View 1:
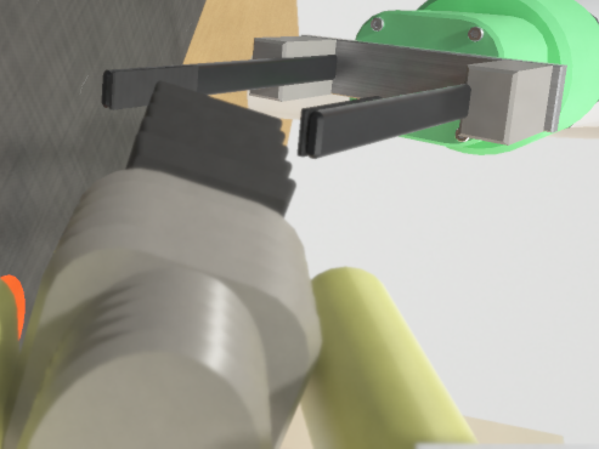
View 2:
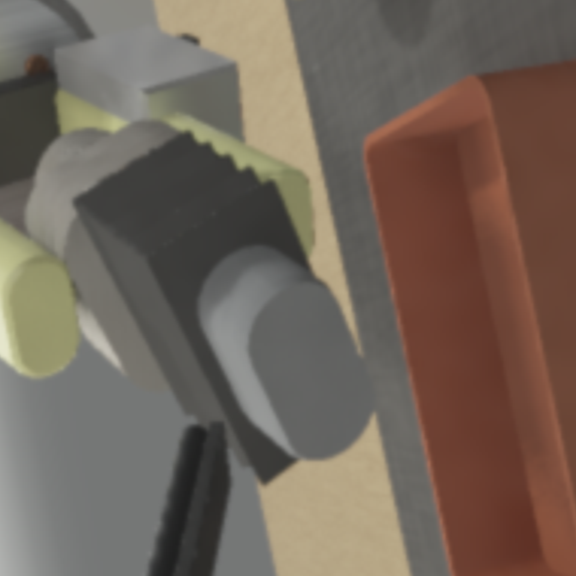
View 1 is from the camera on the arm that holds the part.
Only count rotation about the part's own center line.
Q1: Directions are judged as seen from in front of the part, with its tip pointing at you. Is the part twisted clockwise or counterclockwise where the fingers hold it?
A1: counterclockwise

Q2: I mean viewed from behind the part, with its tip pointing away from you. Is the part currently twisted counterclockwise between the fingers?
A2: no

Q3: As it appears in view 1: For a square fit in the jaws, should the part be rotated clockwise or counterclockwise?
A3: counterclockwise
